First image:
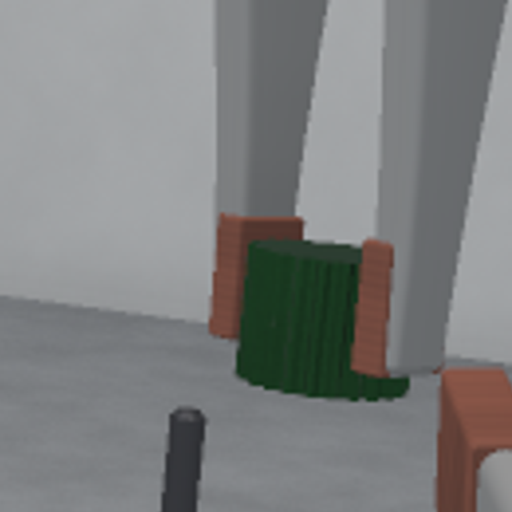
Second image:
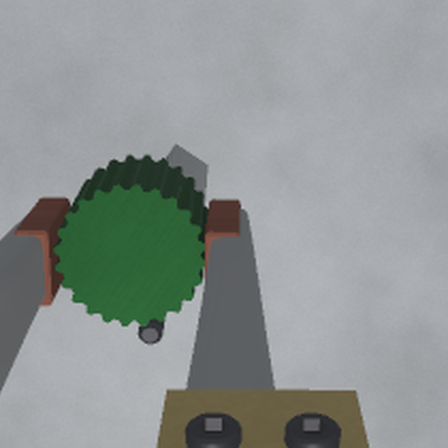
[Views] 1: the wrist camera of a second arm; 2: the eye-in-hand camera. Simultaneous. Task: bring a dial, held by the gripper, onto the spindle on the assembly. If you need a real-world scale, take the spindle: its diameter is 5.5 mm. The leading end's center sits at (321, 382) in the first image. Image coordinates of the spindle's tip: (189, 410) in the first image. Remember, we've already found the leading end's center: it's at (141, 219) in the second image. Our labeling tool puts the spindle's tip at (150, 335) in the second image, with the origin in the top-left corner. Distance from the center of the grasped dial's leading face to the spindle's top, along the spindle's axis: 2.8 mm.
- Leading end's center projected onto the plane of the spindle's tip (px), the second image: (143, 215)
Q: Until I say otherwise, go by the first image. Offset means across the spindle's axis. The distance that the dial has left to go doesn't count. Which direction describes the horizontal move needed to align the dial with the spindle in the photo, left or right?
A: Left
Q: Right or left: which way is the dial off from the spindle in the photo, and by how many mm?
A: Right, 20 mm
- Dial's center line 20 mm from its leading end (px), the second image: (131, 254)
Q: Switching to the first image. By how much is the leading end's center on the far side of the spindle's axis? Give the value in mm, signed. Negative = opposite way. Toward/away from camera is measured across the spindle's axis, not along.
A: 19
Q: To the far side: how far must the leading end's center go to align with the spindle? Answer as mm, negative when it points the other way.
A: -19
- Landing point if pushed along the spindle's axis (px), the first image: (319, 399)
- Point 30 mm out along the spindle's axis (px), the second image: (136, 408)
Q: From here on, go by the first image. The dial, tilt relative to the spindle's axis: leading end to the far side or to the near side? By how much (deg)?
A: 0 degrees
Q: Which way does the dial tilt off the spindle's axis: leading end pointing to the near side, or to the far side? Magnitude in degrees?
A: 0 degrees
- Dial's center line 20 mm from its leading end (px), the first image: (335, 260)
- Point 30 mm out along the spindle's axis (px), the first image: (209, 214)
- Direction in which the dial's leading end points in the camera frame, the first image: [-0.10, 0.98, 0.14]
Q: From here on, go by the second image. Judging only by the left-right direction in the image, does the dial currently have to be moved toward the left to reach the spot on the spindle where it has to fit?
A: No
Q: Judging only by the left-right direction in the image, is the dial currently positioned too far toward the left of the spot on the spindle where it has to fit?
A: Yes
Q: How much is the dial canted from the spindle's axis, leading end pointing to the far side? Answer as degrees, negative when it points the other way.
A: 0
